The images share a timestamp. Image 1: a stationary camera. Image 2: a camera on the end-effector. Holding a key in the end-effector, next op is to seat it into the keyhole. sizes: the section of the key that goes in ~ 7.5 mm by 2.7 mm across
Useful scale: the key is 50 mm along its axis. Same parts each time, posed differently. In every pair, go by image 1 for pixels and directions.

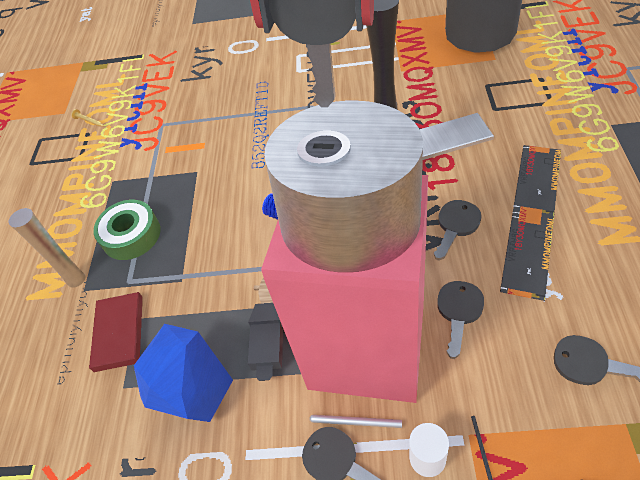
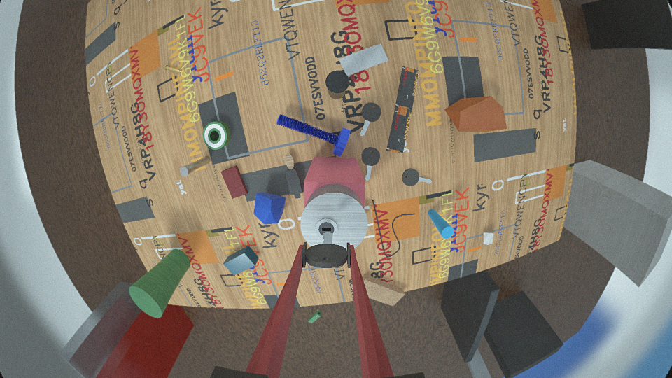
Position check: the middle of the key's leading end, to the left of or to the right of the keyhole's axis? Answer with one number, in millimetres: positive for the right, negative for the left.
2.3
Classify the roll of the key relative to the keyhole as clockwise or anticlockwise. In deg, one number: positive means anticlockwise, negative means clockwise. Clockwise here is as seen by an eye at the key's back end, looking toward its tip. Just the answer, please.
1
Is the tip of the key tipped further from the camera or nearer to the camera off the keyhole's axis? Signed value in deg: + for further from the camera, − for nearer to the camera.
0
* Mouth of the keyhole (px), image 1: x=323, y=146
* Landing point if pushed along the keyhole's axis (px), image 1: x=329, y=142

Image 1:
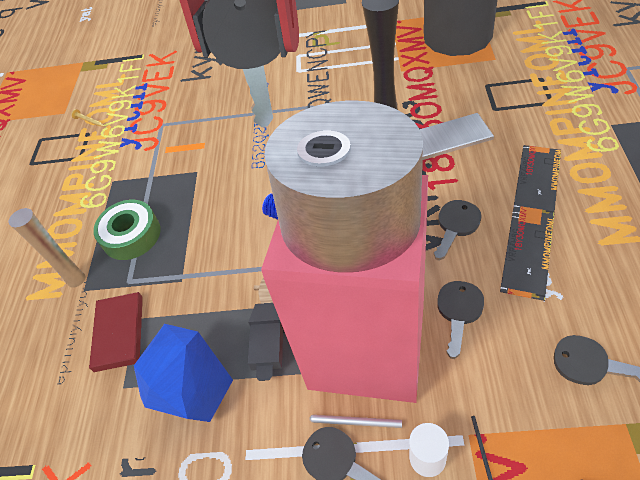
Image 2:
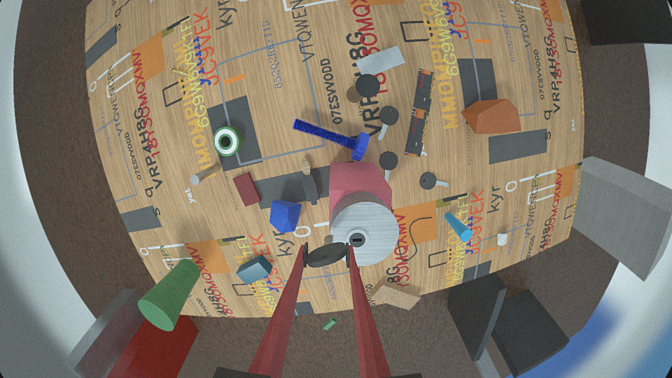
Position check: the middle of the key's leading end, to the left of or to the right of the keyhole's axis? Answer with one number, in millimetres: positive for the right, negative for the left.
-20.1
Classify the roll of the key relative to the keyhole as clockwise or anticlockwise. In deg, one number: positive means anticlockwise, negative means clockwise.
19
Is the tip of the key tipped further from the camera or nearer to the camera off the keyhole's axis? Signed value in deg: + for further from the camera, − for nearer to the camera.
-5
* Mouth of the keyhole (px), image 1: x=323, y=146
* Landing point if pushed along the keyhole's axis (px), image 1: x=266, y=135

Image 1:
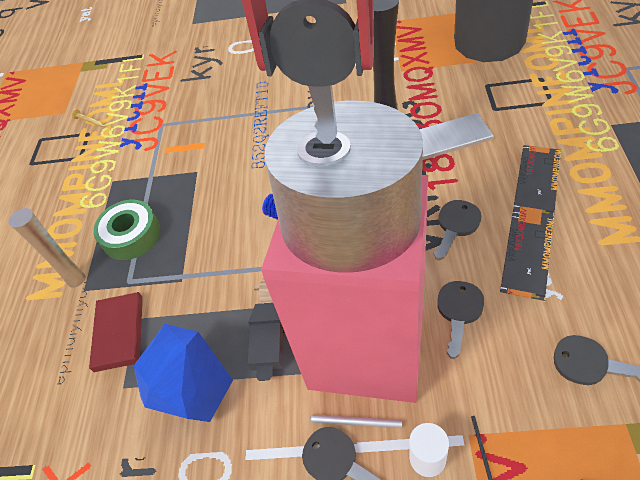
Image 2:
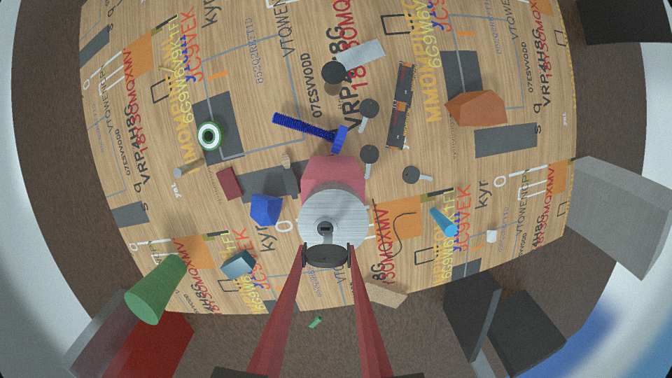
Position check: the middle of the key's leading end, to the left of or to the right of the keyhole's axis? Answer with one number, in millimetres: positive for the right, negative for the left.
1.6
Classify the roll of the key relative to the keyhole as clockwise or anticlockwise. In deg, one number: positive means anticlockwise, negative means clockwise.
0
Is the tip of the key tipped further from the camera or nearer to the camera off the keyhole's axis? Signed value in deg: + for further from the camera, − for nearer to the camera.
0
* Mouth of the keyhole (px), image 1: x=323, y=146
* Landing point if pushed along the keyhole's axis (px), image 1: x=328, y=150

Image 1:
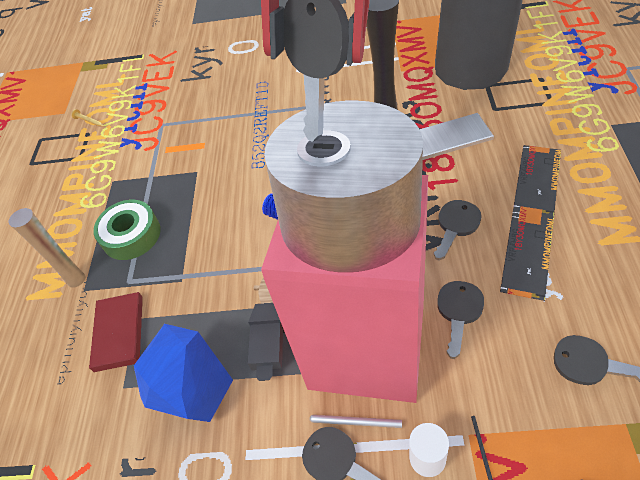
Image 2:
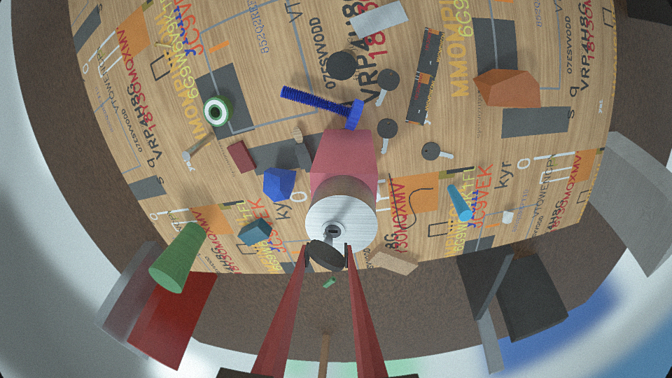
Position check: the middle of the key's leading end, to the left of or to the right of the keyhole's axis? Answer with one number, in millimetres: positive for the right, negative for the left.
-3.6
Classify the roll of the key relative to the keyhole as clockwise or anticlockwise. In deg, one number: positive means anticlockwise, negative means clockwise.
-31
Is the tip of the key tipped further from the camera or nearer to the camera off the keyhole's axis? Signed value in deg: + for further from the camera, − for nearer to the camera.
-13
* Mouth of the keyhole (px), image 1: x=323, y=146
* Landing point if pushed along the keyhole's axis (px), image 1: x=313, y=146

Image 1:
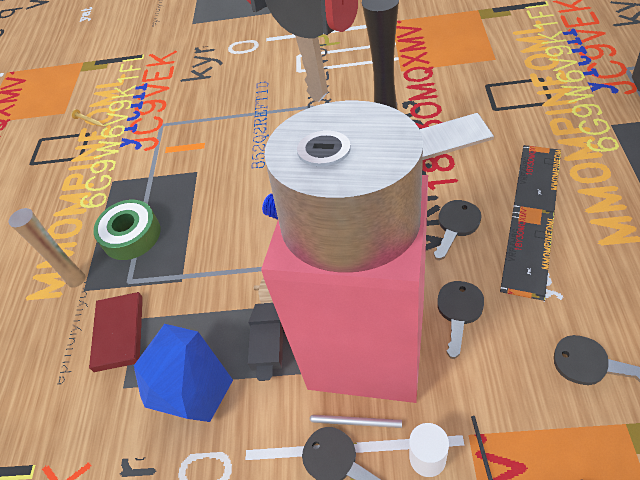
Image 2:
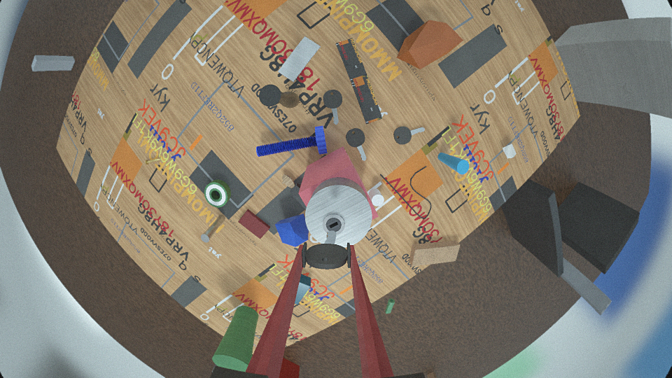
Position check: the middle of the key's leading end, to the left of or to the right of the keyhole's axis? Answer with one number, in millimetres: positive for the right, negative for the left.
0.3
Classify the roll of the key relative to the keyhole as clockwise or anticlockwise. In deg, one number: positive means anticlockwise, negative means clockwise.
-29
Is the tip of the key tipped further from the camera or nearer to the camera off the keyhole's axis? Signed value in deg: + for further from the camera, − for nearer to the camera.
-1
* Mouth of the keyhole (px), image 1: x=323, y=146
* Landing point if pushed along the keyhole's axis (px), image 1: x=324, y=144

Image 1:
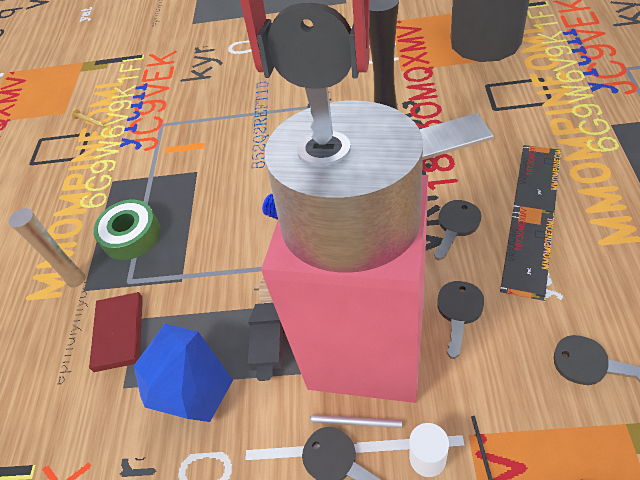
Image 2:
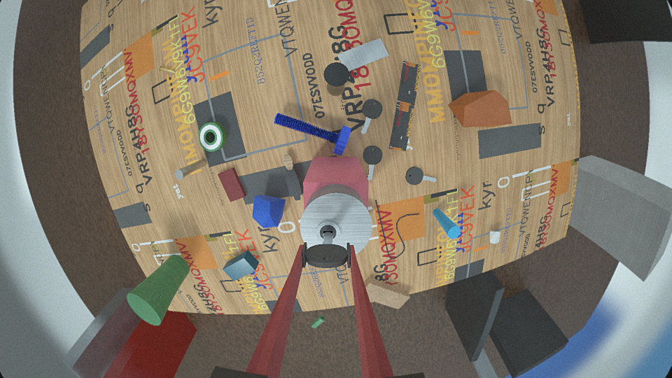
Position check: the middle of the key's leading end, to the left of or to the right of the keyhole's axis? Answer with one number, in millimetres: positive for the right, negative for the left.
0.0
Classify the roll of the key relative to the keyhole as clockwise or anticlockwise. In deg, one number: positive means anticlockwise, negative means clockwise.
0
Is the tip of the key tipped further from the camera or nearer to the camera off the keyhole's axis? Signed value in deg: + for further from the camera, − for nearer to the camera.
0
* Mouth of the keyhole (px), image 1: x=323, y=146
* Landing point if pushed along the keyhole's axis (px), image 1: x=323, y=146
